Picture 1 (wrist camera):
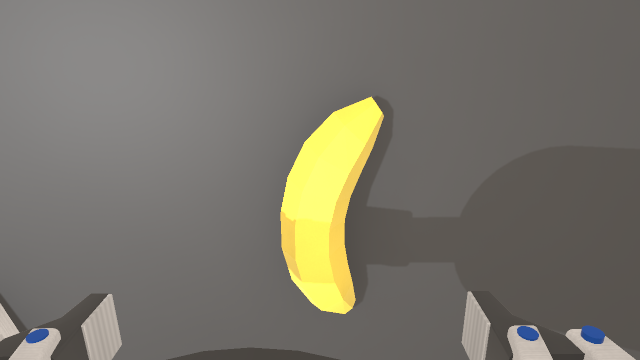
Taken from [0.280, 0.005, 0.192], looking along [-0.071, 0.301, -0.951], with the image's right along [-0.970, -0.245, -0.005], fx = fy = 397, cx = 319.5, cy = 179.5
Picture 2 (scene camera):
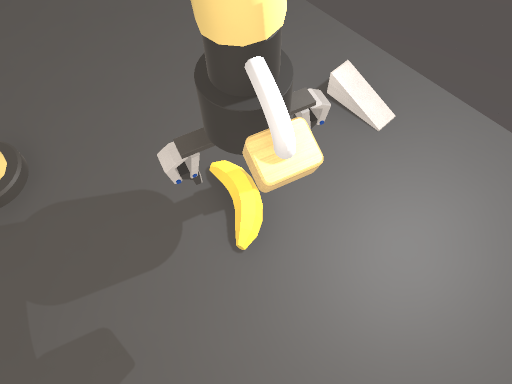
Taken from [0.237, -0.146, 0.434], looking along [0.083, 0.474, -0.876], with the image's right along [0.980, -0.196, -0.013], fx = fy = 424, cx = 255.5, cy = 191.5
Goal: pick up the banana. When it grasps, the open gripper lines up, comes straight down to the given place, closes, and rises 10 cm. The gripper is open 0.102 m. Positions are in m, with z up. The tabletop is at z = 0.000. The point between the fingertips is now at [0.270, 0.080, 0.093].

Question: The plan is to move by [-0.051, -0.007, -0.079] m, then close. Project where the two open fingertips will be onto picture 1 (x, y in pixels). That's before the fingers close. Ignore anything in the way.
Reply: [302, 225] and [512, 223]

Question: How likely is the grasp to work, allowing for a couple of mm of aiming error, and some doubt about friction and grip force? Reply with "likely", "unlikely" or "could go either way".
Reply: unlikely

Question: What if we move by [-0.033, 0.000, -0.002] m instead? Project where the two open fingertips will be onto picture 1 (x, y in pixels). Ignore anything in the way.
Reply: [229, 338] and [565, 336]

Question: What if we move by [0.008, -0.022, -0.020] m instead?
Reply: [128, 219] and [444, 217]

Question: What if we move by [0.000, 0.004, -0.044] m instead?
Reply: [169, 258] and [423, 256]

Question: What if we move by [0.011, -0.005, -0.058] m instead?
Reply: [157, 216] and [397, 214]

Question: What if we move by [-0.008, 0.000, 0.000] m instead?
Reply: [145, 325] and [490, 323]

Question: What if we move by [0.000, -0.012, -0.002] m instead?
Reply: [124, 282] and [476, 279]
